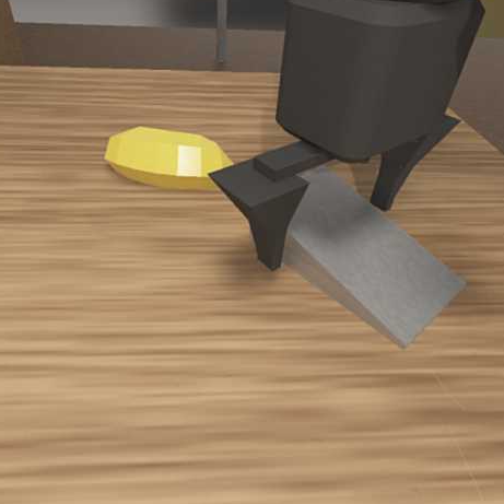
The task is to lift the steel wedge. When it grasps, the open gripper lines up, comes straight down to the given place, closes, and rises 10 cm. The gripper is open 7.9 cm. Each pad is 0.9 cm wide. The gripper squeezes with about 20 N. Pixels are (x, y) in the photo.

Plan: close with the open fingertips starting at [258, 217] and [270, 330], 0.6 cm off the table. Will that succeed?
No
